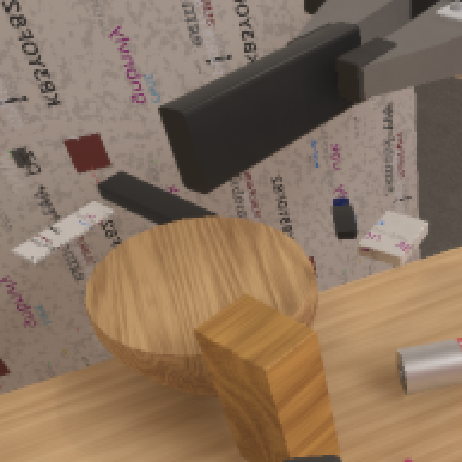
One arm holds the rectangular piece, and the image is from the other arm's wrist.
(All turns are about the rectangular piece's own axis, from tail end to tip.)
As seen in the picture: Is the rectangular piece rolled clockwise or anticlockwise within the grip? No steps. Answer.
Anticlockwise
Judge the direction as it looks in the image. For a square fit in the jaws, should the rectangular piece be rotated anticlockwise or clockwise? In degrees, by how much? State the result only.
Clockwise, 5°
